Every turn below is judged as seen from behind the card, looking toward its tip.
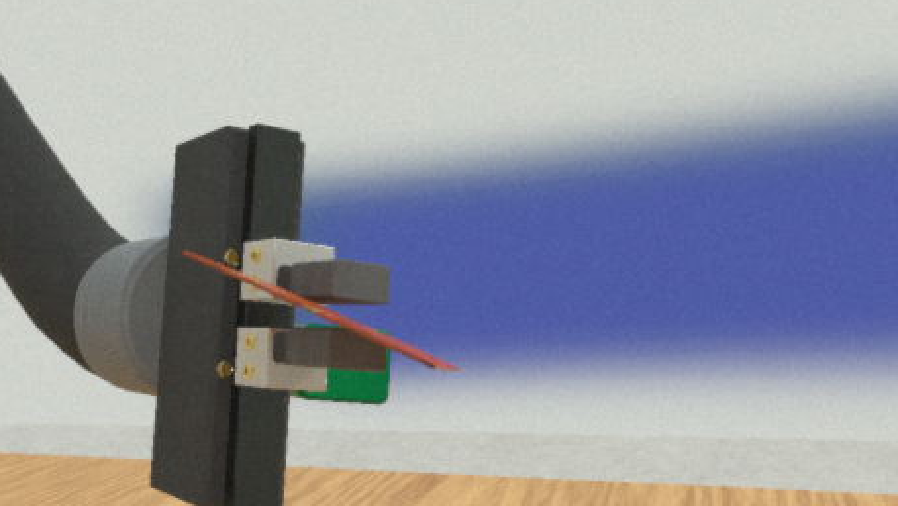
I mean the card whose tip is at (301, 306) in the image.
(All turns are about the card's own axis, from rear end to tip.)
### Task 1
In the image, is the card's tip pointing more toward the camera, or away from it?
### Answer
toward
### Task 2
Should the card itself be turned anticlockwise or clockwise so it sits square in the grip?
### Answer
clockwise
